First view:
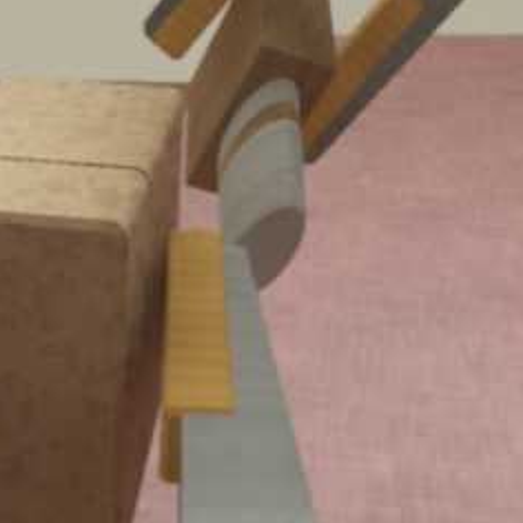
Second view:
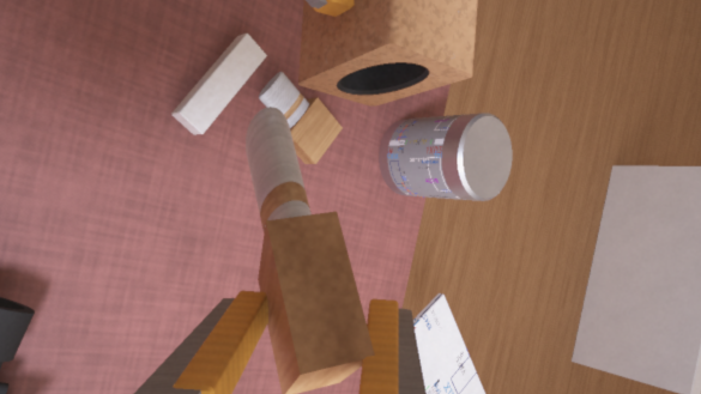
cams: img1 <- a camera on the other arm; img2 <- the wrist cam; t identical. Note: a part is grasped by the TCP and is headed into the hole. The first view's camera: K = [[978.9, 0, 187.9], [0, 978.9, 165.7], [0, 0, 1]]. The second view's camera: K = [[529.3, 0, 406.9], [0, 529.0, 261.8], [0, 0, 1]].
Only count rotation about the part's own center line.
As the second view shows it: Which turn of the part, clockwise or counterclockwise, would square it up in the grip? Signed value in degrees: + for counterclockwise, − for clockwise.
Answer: 14
